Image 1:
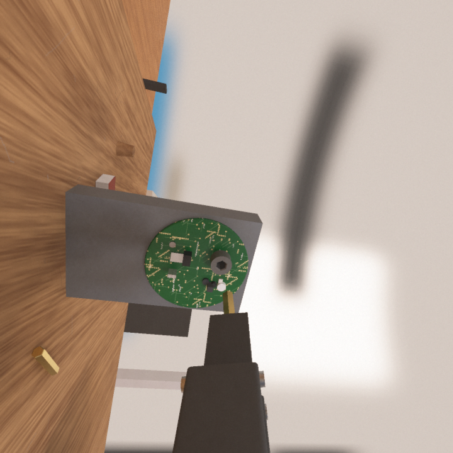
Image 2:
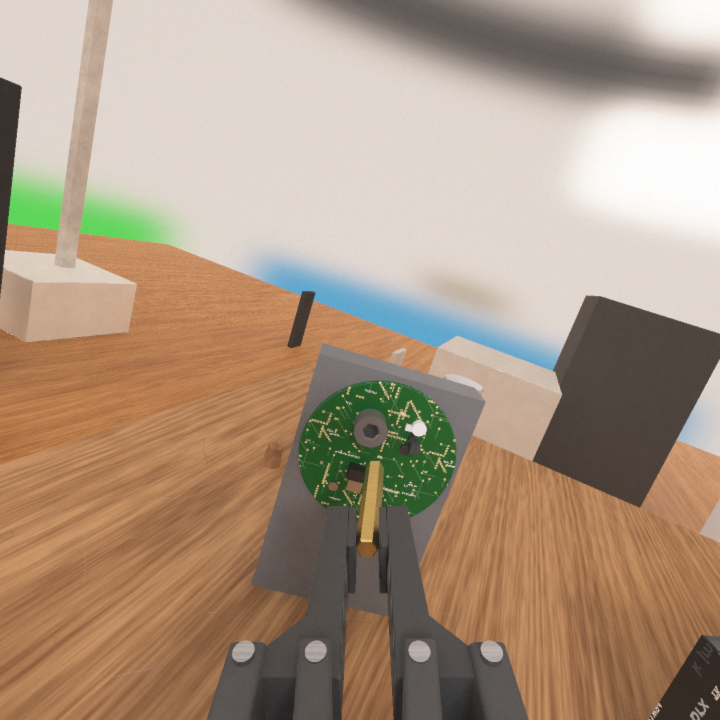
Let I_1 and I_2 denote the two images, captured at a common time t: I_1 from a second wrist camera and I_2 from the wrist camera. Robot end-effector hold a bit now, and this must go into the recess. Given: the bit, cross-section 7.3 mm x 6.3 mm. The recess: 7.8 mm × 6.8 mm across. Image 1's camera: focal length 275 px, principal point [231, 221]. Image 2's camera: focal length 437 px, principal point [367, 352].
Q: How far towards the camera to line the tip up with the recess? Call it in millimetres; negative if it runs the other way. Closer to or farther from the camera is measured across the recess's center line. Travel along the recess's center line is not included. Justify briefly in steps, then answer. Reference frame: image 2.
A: Image 2: tip at [375, 467], recess at [370, 432]
Image 1: tip at [227, 294], recess at [221, 265]
Let g be the gap along the axis, d the offset away from image 2's camera, and s the offset to the right in image 2
s ≈ 0.5 mm
In image 2 it looks 13.9 mm out along the axis: 0.43 g + 0.9 d = 13.9
In image 1 it looks 18.8 mm out along the axis: 0.52 g + 0.06 d + 0.85 s = 18.8
Solving: g = 35.5 mm, d = -1.5 mm
=> -1.5
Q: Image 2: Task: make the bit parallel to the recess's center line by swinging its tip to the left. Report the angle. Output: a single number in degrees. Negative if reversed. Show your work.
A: Tip at [375, 467]
30 mm back along its center line: [369, 516]
If it were straight, that would be at [379, 513]
The difference has a component of 9.6 px to the left
At about 2.99 px/mm, that's 9.6 / 2.99 = 3.2 mm
Its tail end leans asin(3.2 / 30) = 6° that way, so its tip points to the right
=> 6
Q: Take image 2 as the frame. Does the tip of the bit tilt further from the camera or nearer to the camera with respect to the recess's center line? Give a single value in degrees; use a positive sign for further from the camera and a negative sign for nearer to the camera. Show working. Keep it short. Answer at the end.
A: Tip at [375, 467]
30 mm back along its center line: [369, 516]
If it were straight, that would be at [379, 513]
The difference has a component of 2.2 px further from the camera
At about 2.59 px/mm, that's 2.2 / 2.59 = 0.8 mm
Its tail end leans asin(0.8 / 30) = 2° that way, so its tip points nearer to the camera
=> -2
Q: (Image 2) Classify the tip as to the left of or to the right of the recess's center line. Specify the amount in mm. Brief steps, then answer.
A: Tip at [375, 467], recess at [370, 432]
Gap along the axis ≈ 35.3 mm
Pushed straight in, it lands at [371, 429]
Its miss has a component of 1.0 px to the right
Scale that way ≈ 2.09 px/mm
Offset = 1.0 / 2.09 = 0.5 mm
=> 0.5 mm right
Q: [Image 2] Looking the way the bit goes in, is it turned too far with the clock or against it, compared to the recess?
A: Against it
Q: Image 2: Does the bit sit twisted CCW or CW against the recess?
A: It sits twisted 18° CCW.
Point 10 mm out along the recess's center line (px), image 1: [222, 273]
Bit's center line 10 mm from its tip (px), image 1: [228, 303]
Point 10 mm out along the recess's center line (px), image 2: [371, 441]
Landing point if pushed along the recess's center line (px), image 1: [223, 265]
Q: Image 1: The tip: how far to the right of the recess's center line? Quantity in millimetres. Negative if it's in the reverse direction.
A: 1.5
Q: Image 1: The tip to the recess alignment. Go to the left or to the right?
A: Left
